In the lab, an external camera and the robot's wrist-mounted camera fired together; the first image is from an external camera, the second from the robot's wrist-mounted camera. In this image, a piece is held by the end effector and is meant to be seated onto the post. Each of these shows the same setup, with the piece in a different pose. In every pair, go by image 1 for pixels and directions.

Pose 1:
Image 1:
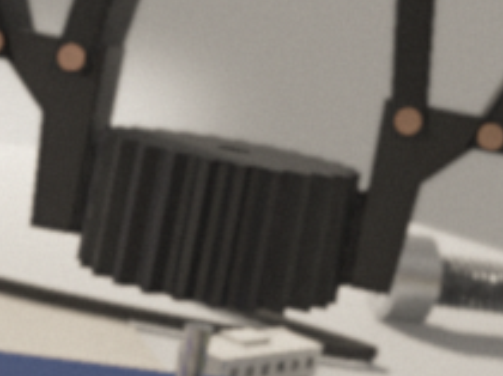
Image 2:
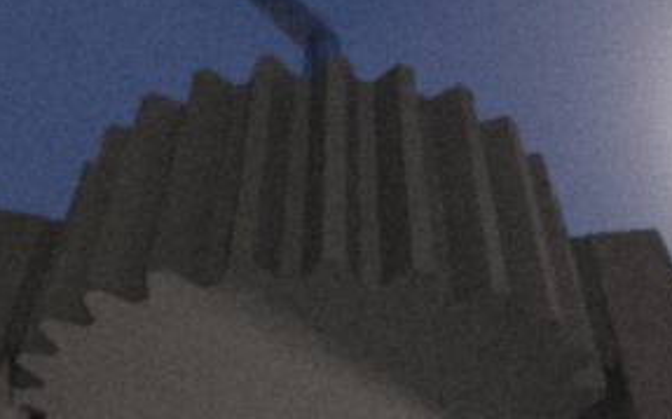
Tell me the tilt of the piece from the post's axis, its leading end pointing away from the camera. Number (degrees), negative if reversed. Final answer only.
0
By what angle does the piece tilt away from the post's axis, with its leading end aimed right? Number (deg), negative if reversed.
0
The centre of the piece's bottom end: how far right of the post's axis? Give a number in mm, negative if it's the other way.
0.0
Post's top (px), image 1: (199, 326)
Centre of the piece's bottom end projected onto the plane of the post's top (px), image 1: (199, 326)
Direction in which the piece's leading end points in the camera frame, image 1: [-0.19, 0.98, -0.03]

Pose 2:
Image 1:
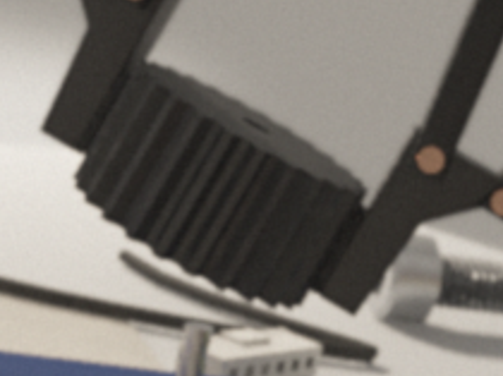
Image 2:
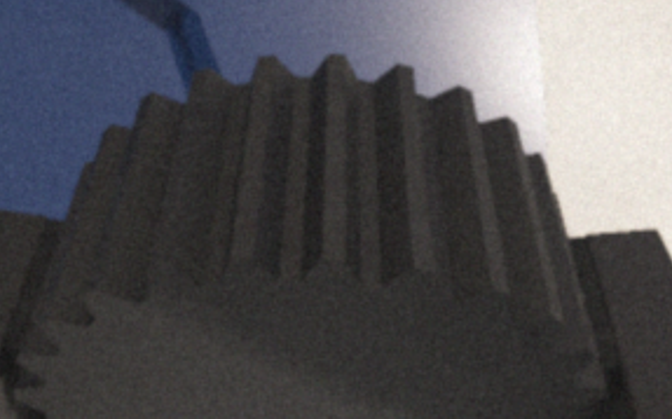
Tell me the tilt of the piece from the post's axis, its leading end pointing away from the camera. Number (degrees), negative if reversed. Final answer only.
4
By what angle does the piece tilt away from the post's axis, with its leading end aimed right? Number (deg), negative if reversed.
-19
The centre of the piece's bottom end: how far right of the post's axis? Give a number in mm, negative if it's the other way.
-4.8
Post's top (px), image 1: (199, 326)
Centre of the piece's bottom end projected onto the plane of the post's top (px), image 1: (173, 321)
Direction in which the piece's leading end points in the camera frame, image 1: [-0.51, 0.86, -0.01]

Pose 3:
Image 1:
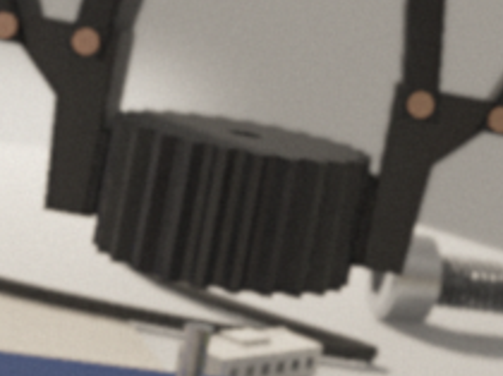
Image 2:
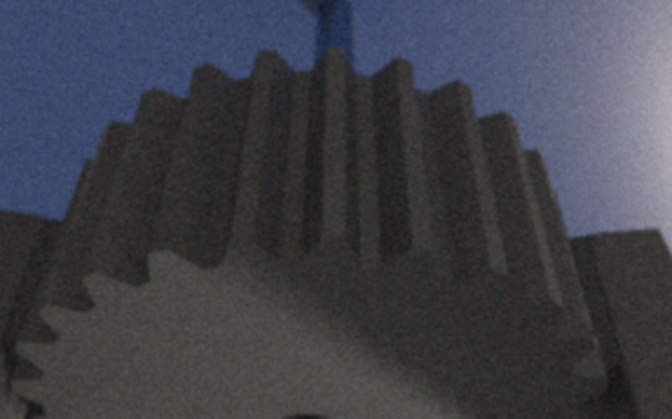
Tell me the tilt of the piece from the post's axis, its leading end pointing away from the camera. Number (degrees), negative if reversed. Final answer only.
2
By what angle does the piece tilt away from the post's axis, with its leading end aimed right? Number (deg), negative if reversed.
0
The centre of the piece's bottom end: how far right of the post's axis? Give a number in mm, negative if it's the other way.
1.8
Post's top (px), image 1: (199, 326)
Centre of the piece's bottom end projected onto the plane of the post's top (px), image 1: (210, 323)
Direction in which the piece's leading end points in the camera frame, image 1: [-0.19, 0.98, 0.01]

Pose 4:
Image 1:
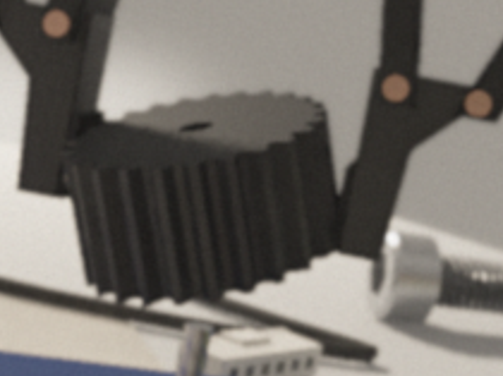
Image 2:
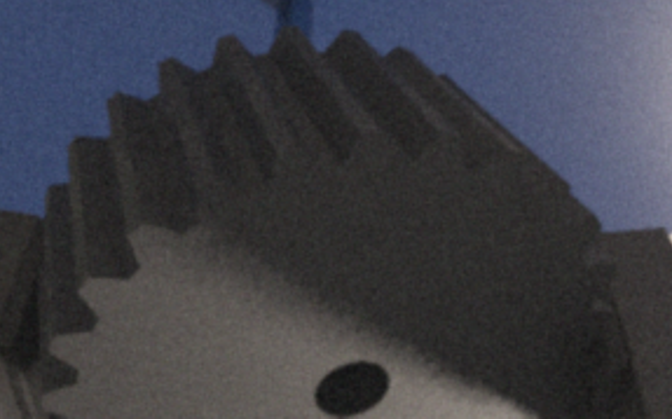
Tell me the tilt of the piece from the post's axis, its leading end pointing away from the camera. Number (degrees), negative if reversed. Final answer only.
12
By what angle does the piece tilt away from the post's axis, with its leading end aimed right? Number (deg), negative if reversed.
19
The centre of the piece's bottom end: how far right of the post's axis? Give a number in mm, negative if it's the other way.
0.2
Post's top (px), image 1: (199, 326)
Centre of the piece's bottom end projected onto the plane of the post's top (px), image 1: (201, 321)
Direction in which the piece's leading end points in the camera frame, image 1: [0.12, 0.97, 0.20]

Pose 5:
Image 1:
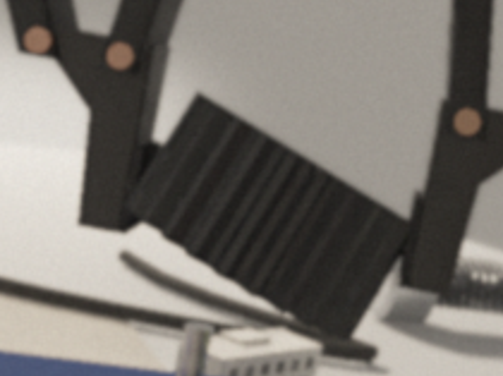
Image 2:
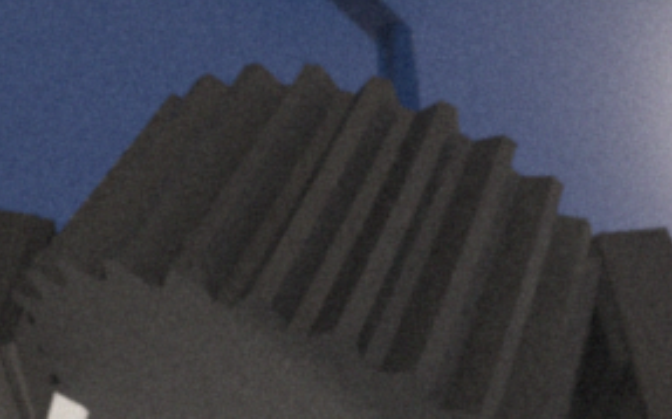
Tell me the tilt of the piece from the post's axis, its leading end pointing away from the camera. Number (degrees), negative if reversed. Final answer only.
-4
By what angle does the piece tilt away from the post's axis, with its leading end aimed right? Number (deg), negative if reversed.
-21
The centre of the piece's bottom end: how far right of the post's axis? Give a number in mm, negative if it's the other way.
5.1
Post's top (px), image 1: (199, 326)
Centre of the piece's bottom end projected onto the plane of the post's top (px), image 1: (227, 331)
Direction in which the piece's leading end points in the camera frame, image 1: [-0.52, 0.85, -0.13]

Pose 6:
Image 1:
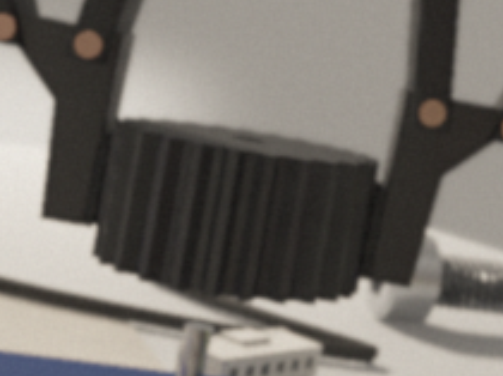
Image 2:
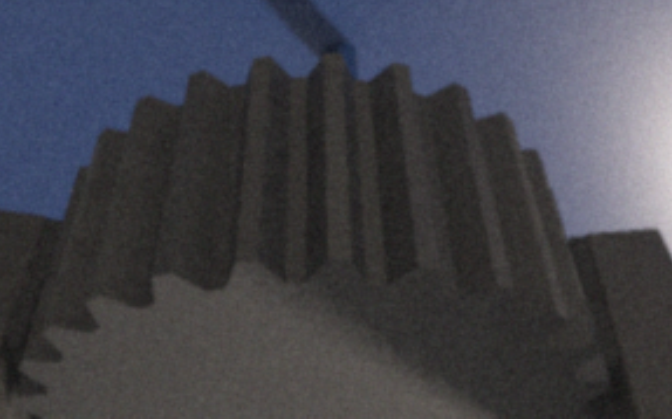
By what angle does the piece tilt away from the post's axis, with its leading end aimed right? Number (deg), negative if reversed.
1
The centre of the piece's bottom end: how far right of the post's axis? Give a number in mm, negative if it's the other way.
2.9
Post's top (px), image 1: (199, 326)
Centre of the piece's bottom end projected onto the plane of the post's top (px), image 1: (214, 333)
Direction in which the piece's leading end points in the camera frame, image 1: [-0.17, 0.99, -0.03]
